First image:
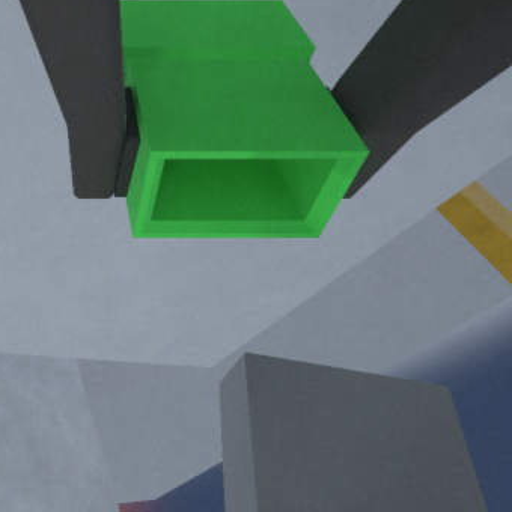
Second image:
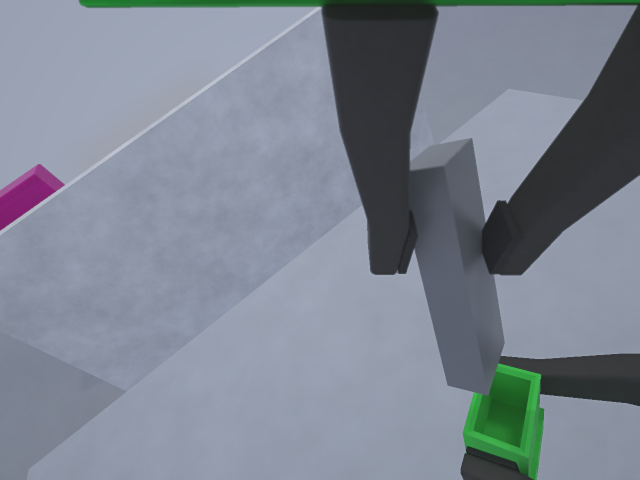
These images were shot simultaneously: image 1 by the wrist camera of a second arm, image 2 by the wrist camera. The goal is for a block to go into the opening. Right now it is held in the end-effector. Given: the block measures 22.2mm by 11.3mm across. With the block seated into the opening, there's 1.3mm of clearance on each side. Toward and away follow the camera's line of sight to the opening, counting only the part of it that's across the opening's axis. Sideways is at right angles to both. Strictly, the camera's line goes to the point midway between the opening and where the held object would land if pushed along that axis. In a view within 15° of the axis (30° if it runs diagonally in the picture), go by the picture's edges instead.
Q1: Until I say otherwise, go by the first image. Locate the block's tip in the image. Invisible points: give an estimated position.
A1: [323, 383]

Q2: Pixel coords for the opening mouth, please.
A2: [241, 198]

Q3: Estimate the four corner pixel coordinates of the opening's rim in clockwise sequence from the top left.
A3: [166, 165], [342, 165], [307, 227], [151, 227]

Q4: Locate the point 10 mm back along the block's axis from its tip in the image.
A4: [339, 476]

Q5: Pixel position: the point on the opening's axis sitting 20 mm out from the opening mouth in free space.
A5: [288, 320]

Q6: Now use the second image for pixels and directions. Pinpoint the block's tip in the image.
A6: [477, 363]

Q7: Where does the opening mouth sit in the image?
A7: [502, 402]

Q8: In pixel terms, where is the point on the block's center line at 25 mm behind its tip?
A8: [463, 296]

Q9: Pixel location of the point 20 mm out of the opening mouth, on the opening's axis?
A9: [500, 368]

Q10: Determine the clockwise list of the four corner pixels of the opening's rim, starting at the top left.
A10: [488, 367], [531, 378], [519, 445], [472, 428]

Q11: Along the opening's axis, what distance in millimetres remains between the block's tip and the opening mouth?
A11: 25 mm

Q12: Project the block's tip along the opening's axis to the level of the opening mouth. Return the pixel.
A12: [482, 408]

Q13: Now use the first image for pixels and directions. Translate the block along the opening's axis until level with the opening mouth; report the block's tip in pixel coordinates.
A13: [259, 222]

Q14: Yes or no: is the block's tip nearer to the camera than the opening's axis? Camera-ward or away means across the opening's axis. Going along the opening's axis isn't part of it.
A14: no

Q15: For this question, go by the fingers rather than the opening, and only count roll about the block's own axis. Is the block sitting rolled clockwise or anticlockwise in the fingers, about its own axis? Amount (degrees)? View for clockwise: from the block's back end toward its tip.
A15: clockwise, 35°

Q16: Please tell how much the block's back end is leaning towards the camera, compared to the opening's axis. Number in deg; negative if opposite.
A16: -1

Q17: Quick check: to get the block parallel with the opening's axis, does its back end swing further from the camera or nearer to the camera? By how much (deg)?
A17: nearer, 1°

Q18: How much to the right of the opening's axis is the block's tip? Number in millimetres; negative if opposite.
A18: +1

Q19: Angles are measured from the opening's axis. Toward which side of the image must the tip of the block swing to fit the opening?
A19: Left

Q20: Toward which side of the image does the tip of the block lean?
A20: Right
